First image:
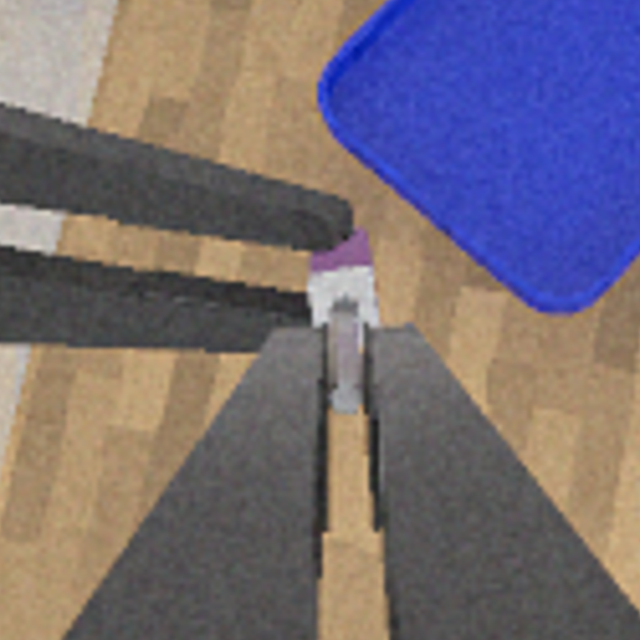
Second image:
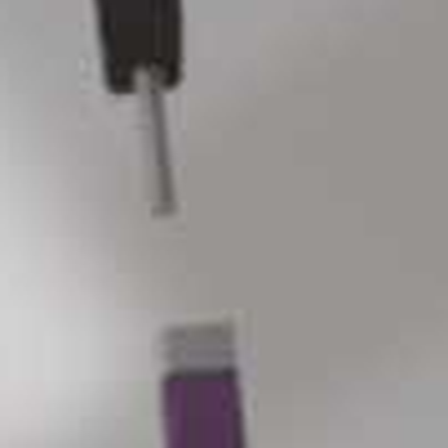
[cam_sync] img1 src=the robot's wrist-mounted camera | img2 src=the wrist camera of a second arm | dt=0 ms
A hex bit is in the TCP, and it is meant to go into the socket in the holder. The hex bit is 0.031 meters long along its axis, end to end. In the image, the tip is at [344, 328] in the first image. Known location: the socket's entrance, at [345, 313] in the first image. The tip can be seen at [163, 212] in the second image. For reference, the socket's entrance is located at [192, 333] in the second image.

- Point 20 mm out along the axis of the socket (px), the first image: [346, 351]
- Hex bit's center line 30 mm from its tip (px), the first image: [346, 397]
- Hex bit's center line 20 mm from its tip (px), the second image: [148, 79]
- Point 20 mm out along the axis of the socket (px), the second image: [177, 195]
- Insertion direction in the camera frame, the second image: [0.10, 0.97, -0.21]
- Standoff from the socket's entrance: 17.6 mm
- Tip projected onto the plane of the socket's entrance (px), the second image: [175, 334]
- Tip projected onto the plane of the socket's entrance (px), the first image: [343, 296]
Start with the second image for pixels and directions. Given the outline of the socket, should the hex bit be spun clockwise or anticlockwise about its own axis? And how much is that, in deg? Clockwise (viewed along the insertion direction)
Hard to tell from this view: somewhere between 40° clockwise and 1° clockwise. I'd look again from closer, or from another side.
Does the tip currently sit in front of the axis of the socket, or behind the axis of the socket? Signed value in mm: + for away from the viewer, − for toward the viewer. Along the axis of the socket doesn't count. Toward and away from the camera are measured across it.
-0.3
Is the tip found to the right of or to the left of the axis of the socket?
Left
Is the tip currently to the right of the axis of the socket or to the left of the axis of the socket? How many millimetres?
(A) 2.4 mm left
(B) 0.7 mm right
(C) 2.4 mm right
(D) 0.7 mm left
A
